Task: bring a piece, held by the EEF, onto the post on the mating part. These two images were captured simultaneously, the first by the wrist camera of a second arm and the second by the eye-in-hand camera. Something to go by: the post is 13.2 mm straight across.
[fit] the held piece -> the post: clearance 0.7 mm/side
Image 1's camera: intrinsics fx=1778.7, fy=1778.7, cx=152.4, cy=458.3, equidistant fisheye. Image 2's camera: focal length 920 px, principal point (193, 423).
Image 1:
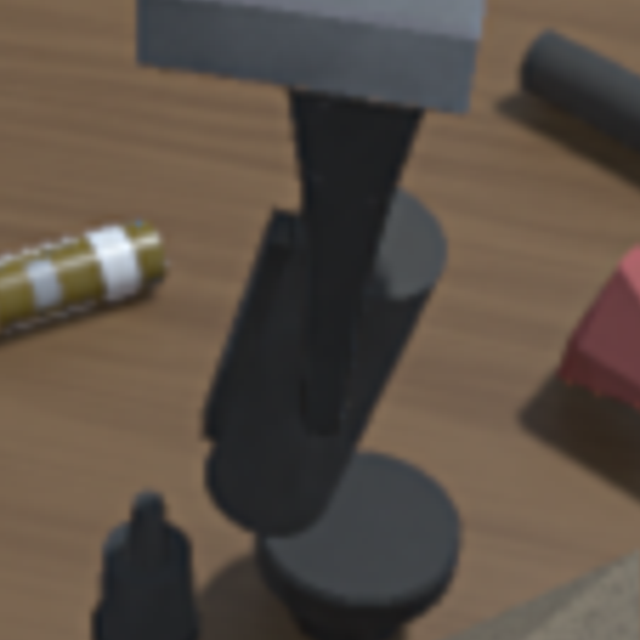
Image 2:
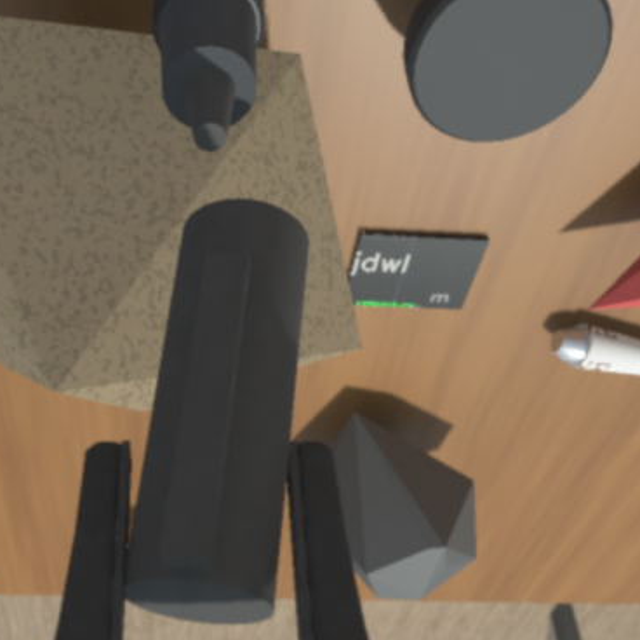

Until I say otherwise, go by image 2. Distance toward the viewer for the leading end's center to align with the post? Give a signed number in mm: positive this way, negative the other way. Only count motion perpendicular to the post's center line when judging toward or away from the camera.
14.3

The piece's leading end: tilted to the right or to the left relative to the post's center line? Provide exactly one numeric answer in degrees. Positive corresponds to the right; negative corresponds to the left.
8.2

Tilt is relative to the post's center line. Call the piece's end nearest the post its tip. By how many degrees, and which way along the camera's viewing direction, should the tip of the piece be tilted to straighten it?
10.6° away from the camera
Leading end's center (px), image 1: (267, 482)
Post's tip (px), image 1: (149, 501)
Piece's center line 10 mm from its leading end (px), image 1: (285, 438)
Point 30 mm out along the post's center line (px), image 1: (153, 324)
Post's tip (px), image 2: (210, 137)
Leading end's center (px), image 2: (245, 239)
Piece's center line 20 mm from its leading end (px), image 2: (227, 372)
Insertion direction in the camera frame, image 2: [0.00, -0.80, 0.60]
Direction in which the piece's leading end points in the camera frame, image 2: [0.13, -0.89, 0.44]
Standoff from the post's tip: 2.0 mm
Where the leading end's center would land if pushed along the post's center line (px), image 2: (245, 228)
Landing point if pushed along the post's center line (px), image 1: (266, 493)

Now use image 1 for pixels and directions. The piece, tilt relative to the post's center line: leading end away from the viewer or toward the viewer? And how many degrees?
Away, 9.3 degrees

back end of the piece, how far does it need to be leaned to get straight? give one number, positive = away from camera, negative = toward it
+9.3°
